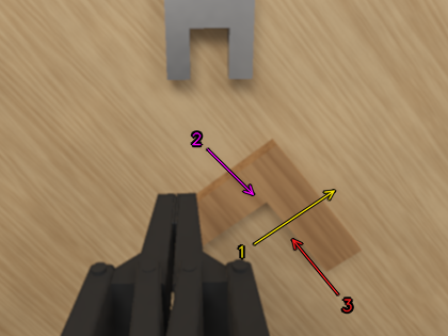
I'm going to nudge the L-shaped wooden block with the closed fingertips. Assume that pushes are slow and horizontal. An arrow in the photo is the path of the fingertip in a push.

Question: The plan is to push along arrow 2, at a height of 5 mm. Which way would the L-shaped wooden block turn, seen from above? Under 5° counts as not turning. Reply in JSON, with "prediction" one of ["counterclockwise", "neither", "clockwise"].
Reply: {"prediction": "neither"}
